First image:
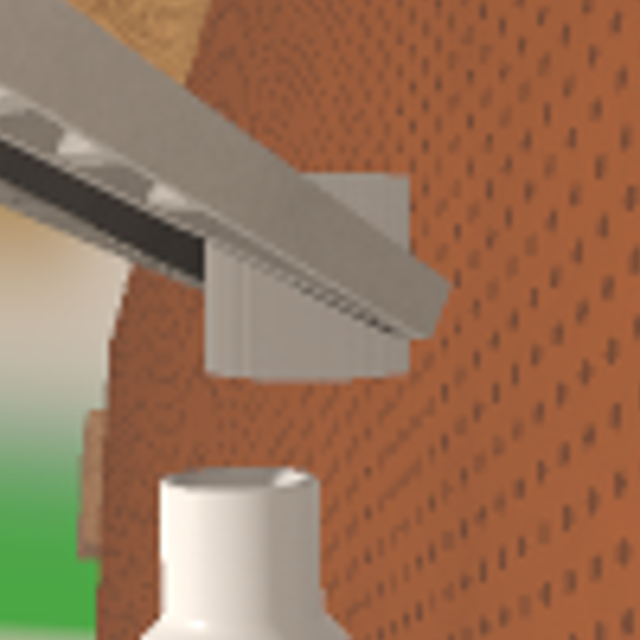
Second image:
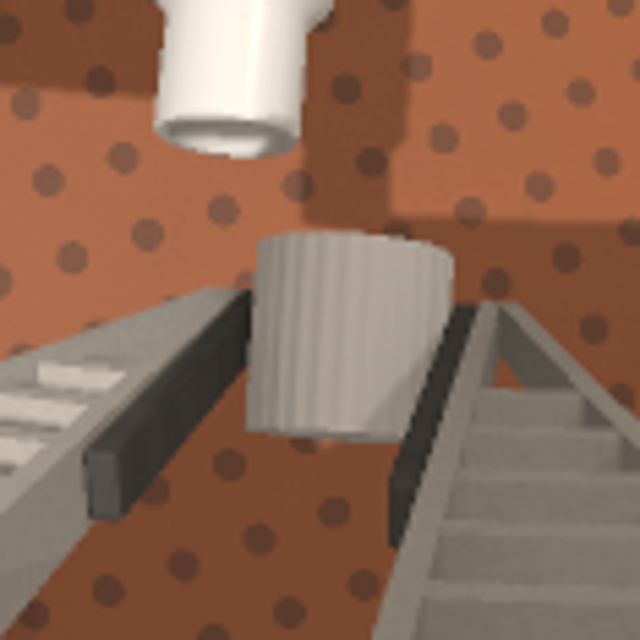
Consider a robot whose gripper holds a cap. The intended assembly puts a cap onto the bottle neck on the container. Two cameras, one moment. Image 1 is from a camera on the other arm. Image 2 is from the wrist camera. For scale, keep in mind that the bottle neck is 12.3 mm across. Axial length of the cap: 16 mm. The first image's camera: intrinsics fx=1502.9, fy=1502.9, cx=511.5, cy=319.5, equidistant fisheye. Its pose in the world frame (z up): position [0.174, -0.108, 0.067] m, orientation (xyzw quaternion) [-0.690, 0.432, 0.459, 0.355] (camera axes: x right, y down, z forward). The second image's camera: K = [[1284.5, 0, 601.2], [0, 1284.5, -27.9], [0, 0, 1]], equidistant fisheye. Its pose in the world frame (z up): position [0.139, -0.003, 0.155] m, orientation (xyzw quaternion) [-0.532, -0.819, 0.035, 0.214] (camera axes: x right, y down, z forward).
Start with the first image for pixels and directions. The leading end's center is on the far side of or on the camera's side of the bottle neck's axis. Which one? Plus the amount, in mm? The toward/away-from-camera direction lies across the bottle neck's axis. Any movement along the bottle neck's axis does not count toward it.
Far side, 13.5 mm
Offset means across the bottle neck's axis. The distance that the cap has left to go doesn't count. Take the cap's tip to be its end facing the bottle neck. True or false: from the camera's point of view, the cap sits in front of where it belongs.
False
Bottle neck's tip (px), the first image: [238, 478]
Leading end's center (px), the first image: [305, 370]
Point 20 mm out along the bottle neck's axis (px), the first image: [234, 214]
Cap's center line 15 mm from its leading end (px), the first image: [306, 192]
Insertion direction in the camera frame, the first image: [0.01, 1.00, 0.05]
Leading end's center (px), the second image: [355, 252]
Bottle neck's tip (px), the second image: [226, 138]
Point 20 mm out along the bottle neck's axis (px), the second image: [208, 378]
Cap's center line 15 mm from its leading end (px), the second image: [346, 420]
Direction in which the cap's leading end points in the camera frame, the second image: [0.01, -0.91, 0.41]
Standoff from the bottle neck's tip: 7.1 mm
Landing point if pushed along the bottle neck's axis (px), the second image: [359, 175]
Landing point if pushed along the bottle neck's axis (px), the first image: [307, 452]
